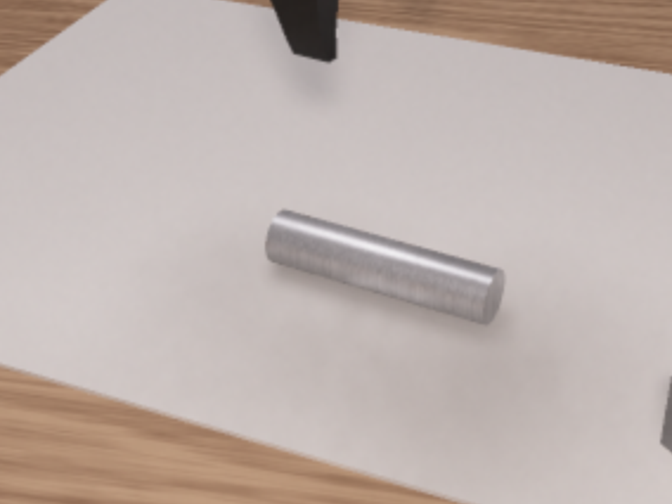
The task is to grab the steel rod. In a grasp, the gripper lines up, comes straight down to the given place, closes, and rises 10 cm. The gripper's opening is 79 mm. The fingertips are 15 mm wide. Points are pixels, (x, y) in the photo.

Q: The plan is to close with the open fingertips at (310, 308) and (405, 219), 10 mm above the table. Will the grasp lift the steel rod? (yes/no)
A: yes
